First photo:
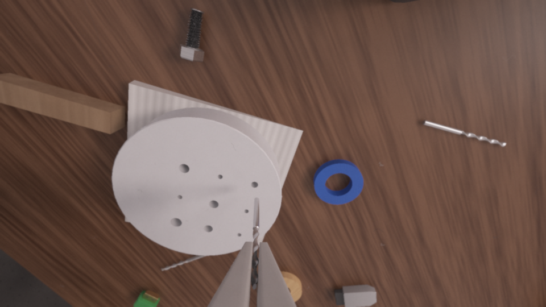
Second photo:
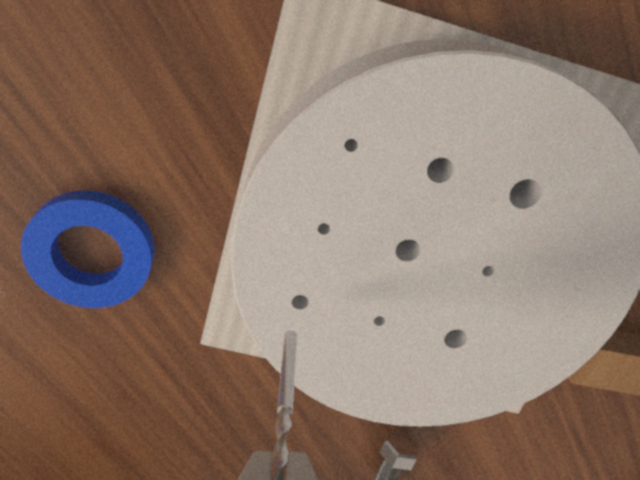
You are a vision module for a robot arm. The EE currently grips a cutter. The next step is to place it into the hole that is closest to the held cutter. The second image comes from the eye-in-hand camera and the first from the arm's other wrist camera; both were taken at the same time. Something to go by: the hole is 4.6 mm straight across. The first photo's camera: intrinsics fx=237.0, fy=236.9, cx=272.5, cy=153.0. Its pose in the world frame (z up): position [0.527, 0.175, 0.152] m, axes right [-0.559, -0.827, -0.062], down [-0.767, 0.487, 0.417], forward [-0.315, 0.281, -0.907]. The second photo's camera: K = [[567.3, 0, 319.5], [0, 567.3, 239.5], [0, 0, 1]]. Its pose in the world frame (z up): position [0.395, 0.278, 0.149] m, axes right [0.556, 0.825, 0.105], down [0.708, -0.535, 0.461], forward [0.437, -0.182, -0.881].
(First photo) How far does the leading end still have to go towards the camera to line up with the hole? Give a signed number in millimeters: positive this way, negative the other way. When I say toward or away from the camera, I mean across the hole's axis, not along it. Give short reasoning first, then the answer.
The first photo: leading end at (256, 199), hole at (254, 184)
The second photo: leading end at (290, 334), hole at (300, 302)
Let g be the gap along the axis, d the offset away from the first photo's camera, and s the offset to the right in the first photo
s ≈ 2.1 mm
In the first photo it looks 8.4 mm out along the axis: 0.56 g + 0.83 d - 0.01 s = 8.4
In the second photo it looks 7.8 mm out along the axis: 0.54 g - 0.84 d - 0.05 s = 7.8
Solving: g = 14.8 mm, d = 0.1 mm
=> 0.1

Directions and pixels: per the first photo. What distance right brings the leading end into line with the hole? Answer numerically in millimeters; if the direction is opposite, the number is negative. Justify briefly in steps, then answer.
Leading end at (256, 199), hole at (254, 184)
Gap along the axis ≈ 15.0 mm
Pushed straight in, it lands at (257, 185)
Its miss has a component of 3.3 px right
Scale that way ≈ 1.56 px/mm
Offset = 3.3 / 1.56 = 2.1 mm
=> -2.1

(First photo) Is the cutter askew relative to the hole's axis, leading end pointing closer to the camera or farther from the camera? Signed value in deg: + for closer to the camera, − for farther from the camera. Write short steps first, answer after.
Leading end at (256, 199)
50 mm back along its center line: (254, 272)
If it were straight, that would be at (251, 276)
The difference has a component of 3.7 px closer to the camera
At about 1.7 px/mm, that's 3.7 / 1.7 = 2.2 mm
Its back end leans asin(2.2 / 50) = 3° that way, so its leading end points farther from the camera
=> -3

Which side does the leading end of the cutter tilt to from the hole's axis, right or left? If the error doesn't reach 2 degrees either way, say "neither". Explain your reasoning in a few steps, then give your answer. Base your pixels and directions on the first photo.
Leading end at (256, 199)
50 mm back along its center line: (254, 272)
If it were straight, that would be at (251, 276)
The difference has a component of 2.8 px right
At about 2.53 px/mm, that's 2.8 / 2.53 = 1.1 mm
Its back end leans asin(1.1 / 50) = 1° that way, so its leading end points left
=> neither
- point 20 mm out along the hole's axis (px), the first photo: (252, 204)
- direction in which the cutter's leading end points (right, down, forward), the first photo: [-0.05, -0.40, 0.91]
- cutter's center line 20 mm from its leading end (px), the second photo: (286, 393)
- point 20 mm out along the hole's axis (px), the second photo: (299, 348)
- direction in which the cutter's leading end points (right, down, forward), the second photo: [0.00, -0.48, 0.88]
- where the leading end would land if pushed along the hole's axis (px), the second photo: (292, 301)

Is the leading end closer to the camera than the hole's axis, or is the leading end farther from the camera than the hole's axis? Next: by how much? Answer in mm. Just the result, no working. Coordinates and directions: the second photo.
0.2 mm closer

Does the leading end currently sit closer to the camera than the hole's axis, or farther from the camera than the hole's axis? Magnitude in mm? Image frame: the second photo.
0.2 mm closer
